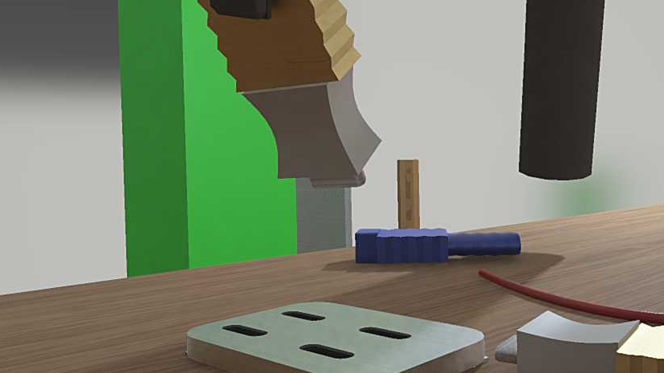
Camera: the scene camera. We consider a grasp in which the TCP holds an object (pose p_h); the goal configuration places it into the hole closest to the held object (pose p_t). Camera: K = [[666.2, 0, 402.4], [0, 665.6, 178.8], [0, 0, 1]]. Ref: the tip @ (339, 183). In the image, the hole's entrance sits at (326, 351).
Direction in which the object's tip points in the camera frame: [0.26, 0.83, 0.49]
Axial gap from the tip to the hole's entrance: 49.7 mm
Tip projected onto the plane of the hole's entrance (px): (342, 352)
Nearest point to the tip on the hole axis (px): (322, 184)
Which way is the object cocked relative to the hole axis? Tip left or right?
Right
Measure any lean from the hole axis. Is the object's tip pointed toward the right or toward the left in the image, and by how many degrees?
Toward the right, 17°
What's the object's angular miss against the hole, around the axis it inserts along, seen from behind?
17 degrees counterclockwise
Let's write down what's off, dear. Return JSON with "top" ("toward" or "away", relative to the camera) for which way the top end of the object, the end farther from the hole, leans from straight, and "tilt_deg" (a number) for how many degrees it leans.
{"top": "toward", "tilt_deg": 27}
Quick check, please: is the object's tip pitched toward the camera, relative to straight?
No
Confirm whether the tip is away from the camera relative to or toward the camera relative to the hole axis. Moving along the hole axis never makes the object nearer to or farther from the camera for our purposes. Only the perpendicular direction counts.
Toward
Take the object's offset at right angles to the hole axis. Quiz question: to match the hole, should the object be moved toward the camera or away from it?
Away from it
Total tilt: 32 degrees
